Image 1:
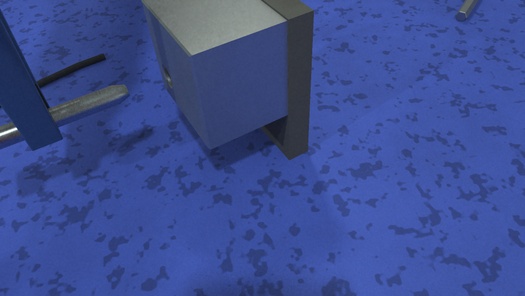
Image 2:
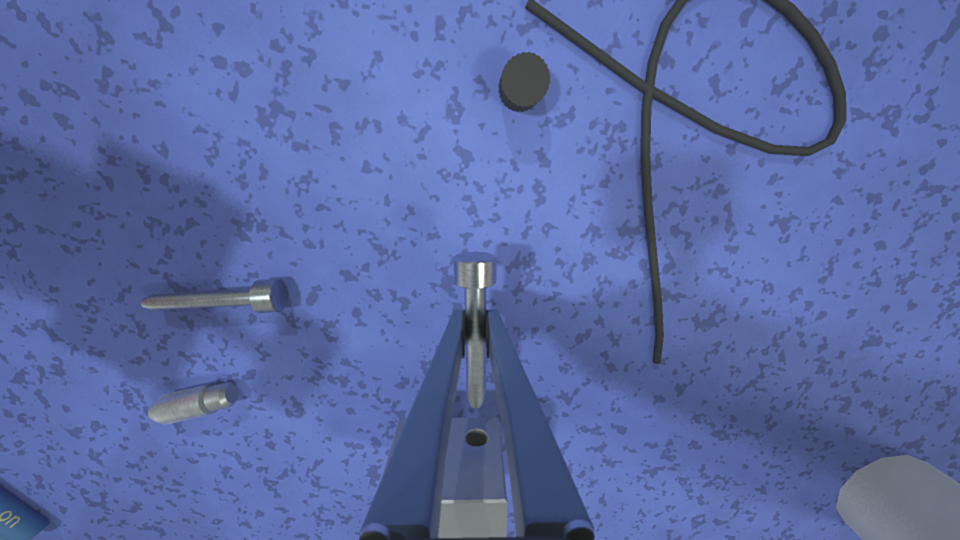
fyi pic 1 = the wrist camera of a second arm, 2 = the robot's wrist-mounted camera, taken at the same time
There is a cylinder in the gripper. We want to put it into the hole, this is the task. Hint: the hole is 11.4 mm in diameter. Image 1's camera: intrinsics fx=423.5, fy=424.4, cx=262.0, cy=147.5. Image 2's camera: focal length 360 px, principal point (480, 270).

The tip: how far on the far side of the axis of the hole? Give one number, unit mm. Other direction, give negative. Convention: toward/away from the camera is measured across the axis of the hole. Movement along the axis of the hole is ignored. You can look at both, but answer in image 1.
-0.5
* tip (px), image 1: (127, 90)
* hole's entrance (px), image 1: (167, 76)
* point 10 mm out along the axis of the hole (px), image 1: (148, 83)
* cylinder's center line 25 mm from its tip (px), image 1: (75, 109)
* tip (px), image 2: (476, 404)
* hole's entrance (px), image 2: (476, 437)
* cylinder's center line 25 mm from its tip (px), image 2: (475, 359)
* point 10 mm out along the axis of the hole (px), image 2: (476, 421)
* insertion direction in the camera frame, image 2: [0.00, 0.96, 0.29]
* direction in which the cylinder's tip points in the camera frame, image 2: [0.00, 0.96, 0.29]
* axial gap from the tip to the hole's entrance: 20.8 mm
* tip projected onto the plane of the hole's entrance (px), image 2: (476, 438)
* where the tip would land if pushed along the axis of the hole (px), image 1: (167, 75)
